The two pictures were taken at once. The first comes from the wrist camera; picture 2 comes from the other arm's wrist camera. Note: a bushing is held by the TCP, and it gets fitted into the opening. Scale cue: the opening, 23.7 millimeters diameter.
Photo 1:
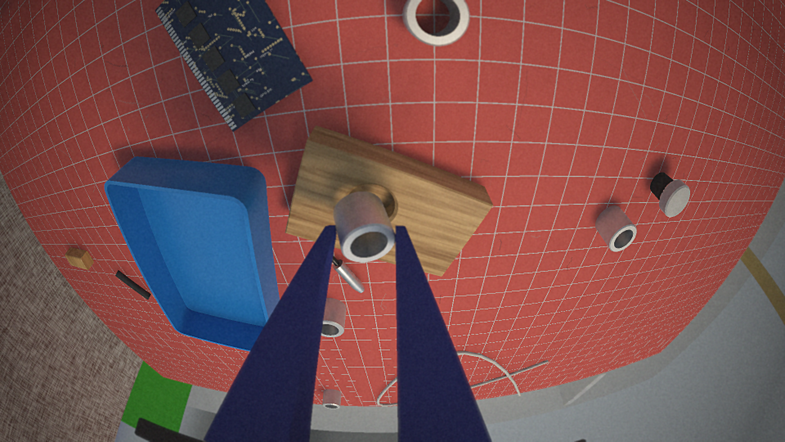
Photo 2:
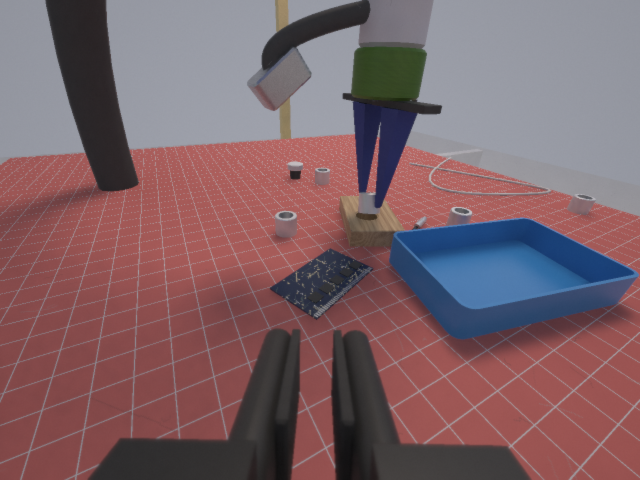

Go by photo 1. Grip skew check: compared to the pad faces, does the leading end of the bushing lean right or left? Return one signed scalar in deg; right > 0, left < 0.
-17
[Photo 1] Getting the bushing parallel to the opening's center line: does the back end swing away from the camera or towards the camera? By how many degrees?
5 deg towards
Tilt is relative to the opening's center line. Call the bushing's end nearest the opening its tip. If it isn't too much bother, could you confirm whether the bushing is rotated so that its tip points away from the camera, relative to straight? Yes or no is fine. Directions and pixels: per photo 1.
No
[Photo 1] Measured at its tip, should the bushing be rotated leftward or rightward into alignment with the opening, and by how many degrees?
Rightward, 17°
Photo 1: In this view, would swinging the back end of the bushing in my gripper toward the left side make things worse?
No
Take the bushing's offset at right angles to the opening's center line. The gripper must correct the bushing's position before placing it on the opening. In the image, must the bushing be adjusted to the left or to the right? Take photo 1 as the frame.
To the right
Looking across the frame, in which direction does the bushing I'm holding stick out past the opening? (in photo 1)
To the left.
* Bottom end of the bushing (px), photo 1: x=358, y=211
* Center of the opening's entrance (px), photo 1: x=370, y=207
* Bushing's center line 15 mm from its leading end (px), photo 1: x=365, y=235
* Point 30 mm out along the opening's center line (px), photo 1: x=366, y=251
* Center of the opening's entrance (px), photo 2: x=366, y=214
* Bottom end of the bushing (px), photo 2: x=368, y=212
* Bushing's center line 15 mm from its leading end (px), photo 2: x=369, y=198
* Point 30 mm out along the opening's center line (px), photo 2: x=370, y=189
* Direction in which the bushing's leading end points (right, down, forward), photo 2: [-0.02, 0.97, 0.23]
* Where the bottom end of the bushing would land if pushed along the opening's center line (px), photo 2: x=368, y=217
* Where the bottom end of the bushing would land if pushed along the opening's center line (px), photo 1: x=359, y=204
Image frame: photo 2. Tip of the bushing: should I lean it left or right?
Left.
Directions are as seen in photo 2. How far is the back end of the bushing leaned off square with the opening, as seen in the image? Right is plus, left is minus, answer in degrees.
-4°
